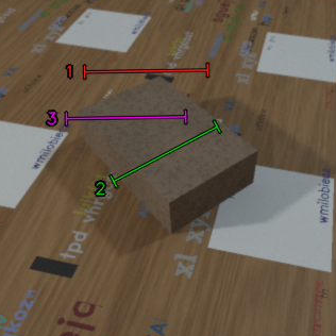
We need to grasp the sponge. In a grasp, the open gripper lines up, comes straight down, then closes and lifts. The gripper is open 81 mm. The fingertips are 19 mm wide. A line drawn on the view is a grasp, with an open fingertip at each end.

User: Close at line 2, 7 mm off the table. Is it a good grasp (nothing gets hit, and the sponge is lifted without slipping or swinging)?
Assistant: Yes.
